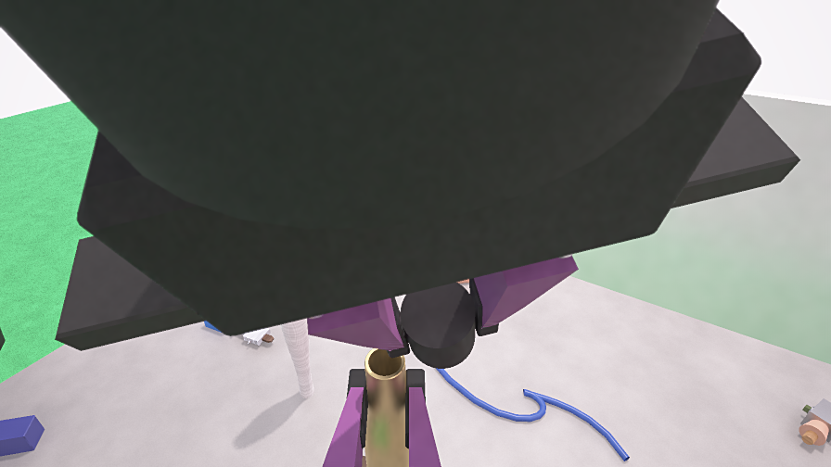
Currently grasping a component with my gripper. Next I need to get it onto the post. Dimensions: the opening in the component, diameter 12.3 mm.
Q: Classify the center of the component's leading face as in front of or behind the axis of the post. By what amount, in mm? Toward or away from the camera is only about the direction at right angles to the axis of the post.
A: 5 mm behind
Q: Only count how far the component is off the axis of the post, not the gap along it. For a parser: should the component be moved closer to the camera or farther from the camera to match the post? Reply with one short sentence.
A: It should be moved closer to the camera.
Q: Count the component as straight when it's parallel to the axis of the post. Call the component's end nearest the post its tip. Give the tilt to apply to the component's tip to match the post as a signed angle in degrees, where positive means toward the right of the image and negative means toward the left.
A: -6°
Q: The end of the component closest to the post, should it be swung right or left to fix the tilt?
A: It should be swung left.
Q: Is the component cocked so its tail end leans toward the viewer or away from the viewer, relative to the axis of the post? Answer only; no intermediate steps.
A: Toward
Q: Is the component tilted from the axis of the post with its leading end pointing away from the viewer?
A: Yes
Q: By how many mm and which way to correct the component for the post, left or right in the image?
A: 14 mm left
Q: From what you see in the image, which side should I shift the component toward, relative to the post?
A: The left
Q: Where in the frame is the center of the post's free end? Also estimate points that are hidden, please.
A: (385, 361)
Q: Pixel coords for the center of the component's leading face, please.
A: (441, 335)
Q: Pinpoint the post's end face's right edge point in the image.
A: (405, 361)
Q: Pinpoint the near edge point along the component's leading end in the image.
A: (443, 369)
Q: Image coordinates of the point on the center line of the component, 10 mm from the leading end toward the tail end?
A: (439, 321)
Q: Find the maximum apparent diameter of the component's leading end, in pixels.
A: 66
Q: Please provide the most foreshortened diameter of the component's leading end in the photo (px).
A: 64
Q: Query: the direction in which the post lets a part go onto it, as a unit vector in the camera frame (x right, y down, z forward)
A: [0.00, 0.79, 0.62]
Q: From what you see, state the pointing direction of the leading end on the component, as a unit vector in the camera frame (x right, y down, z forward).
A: [0.12, 0.54, 0.83]
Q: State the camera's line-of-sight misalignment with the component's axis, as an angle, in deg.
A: 20
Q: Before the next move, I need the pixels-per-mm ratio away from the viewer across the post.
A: 3.4
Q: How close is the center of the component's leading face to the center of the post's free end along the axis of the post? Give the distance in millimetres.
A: 5 mm
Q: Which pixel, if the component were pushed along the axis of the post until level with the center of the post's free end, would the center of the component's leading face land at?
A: (440, 347)
